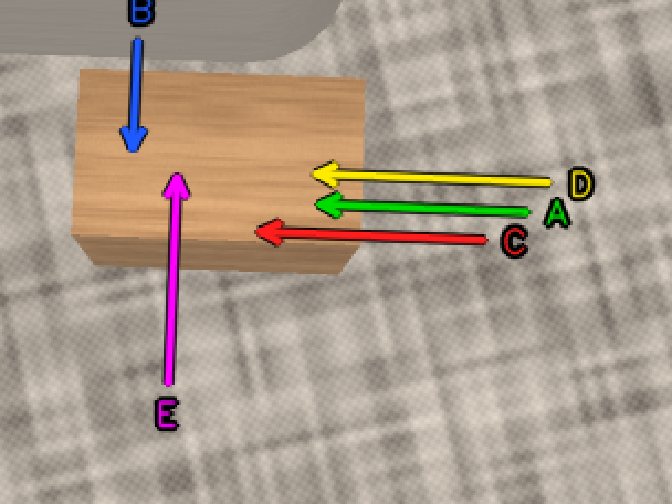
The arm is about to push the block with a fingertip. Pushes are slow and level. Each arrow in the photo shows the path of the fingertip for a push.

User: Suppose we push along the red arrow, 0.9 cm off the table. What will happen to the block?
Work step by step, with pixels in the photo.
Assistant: The push goes from (483, 240) to (261, 231).
In the photo, it goes mostly left.
The center of mass is at (219, 179). Projected to the push's height, it's at (219, 191).
The push's line passes below the center of mass.
Pushing left, below the center of mass, turns it clockwise.
Answer: It slides, and turns clockwise by about 15° (seen from above).
